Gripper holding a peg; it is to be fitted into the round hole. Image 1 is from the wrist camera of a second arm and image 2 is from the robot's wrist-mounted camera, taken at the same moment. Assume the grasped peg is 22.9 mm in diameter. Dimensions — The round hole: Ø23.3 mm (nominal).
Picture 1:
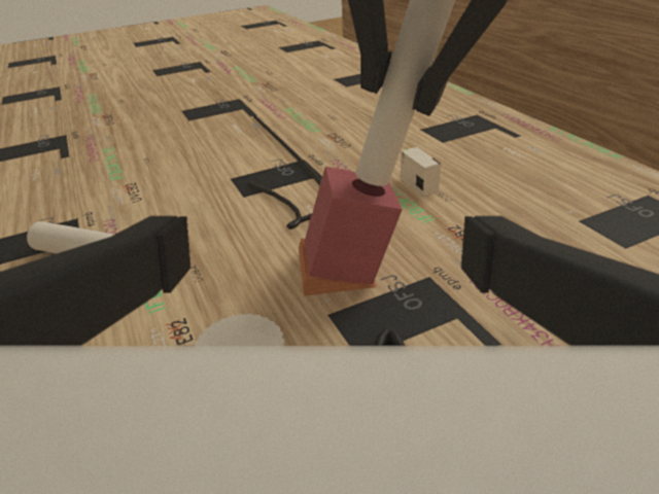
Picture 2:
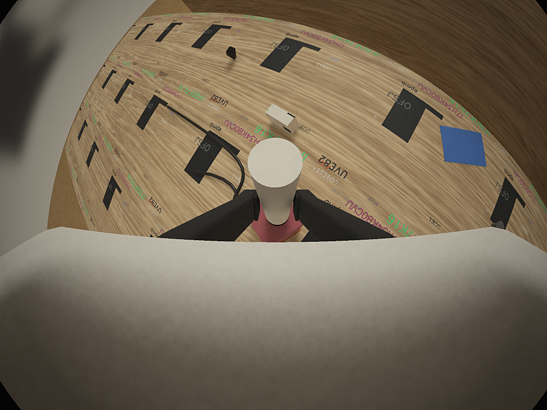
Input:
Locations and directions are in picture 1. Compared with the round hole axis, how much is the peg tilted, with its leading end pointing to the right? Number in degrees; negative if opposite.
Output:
0

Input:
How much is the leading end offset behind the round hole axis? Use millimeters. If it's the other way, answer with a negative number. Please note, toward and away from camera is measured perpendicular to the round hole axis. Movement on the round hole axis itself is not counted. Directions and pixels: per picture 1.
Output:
0.0

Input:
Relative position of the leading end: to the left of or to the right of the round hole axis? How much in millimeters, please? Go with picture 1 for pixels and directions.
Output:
0.0 mm
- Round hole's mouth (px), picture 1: (368, 187)
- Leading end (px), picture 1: (372, 176)
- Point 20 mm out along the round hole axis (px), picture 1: (378, 160)
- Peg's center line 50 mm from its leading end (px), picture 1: (397, 103)
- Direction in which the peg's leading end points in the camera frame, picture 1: [-0.25, 0.81, 0.54]
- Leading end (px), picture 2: (277, 212)
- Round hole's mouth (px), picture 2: (277, 214)
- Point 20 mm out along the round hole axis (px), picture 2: (277, 210)
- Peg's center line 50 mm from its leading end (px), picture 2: (276, 200)
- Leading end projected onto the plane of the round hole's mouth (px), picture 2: (277, 214)
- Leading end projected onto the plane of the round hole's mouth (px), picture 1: (368, 187)
